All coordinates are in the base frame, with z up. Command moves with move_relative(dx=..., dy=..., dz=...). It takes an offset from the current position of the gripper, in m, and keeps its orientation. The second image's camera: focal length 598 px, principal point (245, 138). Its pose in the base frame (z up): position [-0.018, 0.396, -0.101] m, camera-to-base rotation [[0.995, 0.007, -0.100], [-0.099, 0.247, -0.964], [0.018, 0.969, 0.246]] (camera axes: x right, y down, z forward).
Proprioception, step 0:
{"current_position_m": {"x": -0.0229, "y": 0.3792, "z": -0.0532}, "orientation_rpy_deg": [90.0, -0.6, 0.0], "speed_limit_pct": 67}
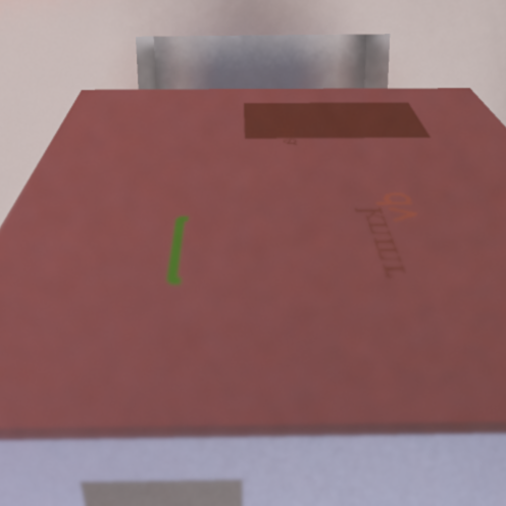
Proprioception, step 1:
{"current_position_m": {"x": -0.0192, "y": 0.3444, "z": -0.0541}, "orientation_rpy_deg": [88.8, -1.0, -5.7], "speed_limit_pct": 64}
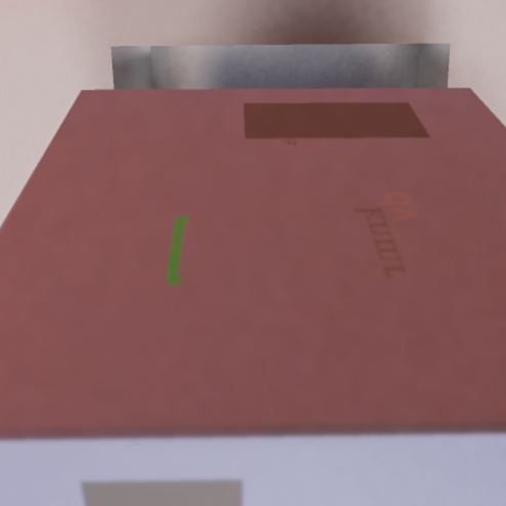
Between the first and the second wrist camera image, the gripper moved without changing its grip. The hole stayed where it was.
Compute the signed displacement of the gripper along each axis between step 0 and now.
{"x": 0.0037, "y": -0.0348, "z": -0.0009}
